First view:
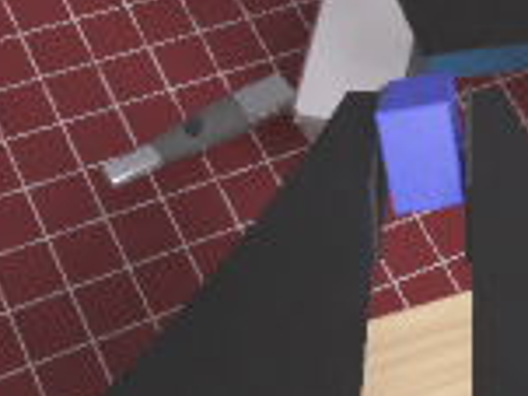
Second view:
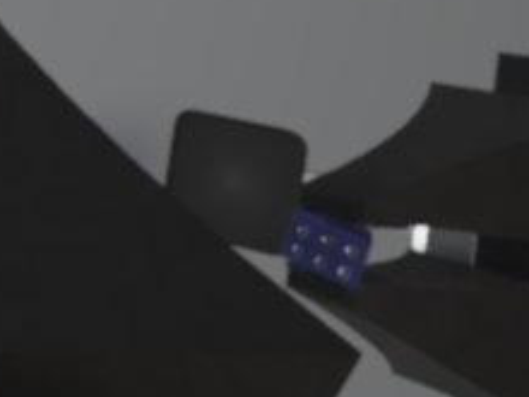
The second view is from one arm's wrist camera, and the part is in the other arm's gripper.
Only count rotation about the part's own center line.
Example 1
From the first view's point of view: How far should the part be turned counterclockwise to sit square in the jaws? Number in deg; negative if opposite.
-9

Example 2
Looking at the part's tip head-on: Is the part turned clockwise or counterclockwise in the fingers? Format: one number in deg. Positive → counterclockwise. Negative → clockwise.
-9

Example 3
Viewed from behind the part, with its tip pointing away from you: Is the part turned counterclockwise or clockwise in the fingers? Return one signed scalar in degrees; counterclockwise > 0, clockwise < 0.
9

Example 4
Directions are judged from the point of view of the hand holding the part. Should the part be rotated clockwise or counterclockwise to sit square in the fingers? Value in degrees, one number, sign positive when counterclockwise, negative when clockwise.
-9
